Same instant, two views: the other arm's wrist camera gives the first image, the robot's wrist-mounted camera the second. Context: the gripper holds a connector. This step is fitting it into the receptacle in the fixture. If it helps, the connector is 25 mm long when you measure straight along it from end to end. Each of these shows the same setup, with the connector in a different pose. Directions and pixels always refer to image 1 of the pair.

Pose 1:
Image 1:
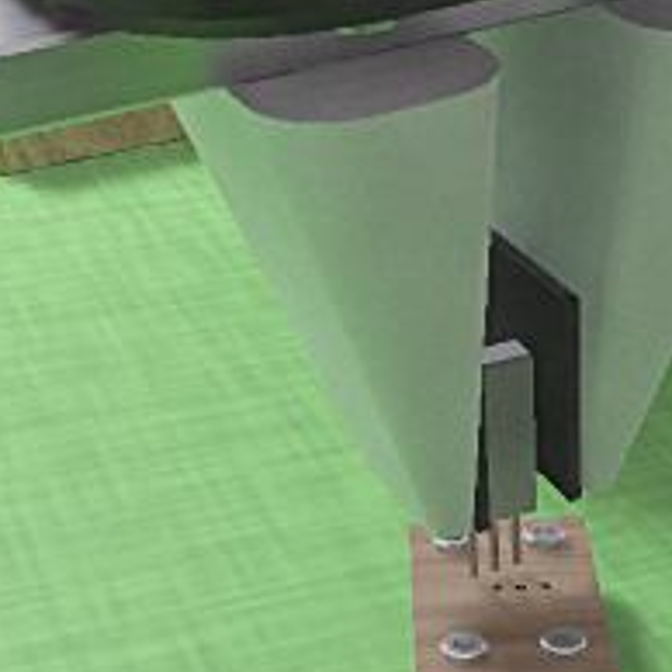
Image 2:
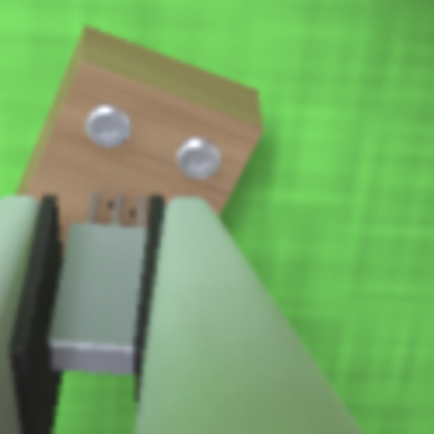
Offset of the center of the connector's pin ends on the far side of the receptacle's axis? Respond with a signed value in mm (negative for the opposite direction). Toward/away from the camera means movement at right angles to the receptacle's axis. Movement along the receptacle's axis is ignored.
1.7
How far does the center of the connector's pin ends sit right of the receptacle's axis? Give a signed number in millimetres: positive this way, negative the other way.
-2.8
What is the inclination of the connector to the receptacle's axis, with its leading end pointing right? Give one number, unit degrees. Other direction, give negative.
2

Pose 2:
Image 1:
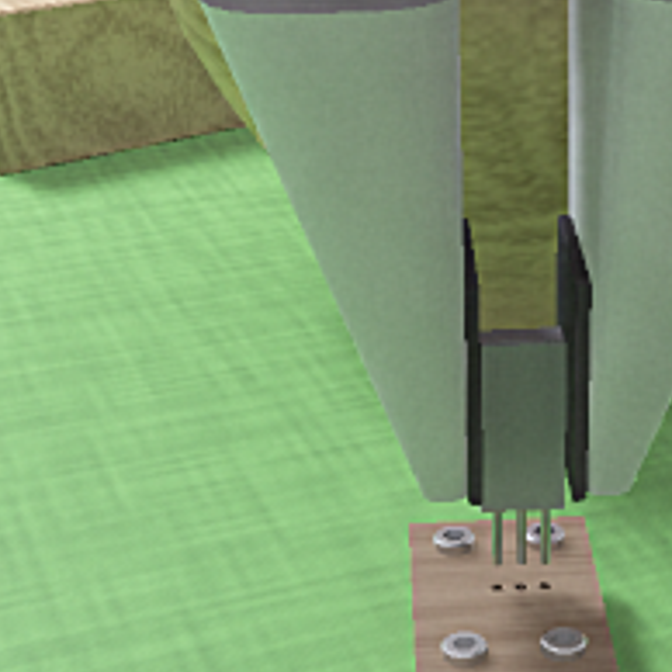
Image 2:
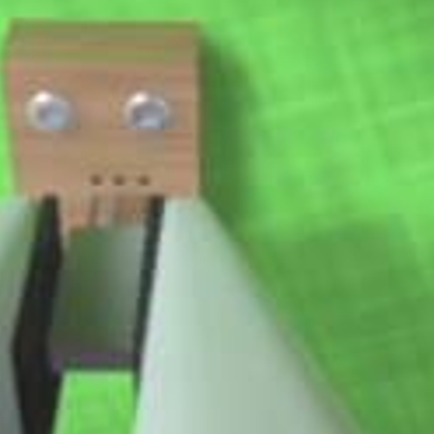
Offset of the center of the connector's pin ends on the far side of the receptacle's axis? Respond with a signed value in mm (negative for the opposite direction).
0.0
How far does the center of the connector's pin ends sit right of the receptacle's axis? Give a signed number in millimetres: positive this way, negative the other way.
0.0
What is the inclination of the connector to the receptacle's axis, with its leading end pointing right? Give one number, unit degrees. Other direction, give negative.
0

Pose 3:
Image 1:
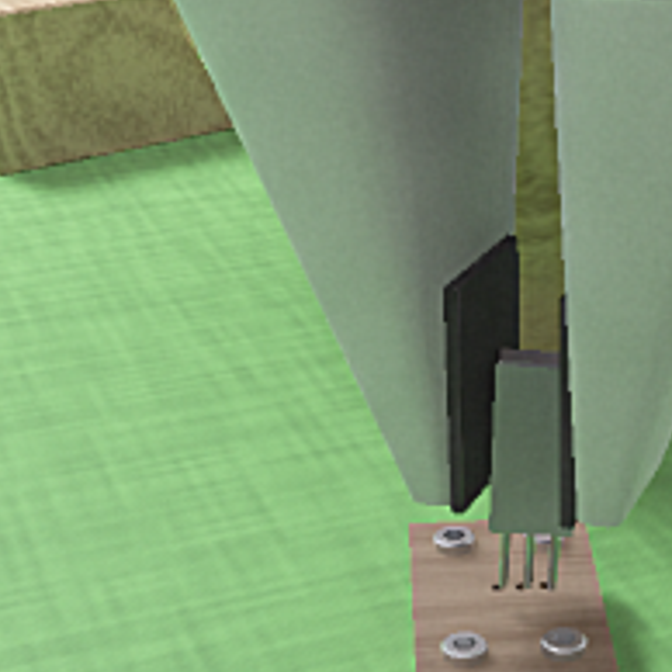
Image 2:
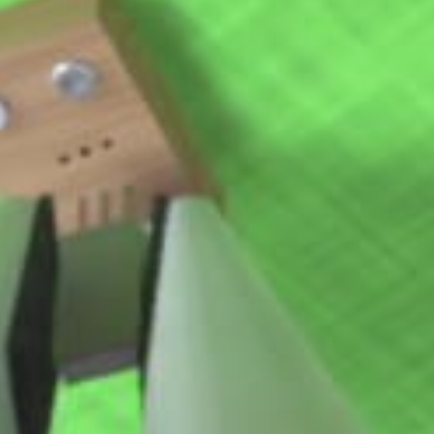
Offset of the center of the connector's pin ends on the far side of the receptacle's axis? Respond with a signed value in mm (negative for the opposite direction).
-3.9
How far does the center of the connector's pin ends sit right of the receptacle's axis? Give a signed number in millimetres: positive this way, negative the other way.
0.6
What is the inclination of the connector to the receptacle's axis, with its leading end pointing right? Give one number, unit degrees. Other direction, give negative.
-3
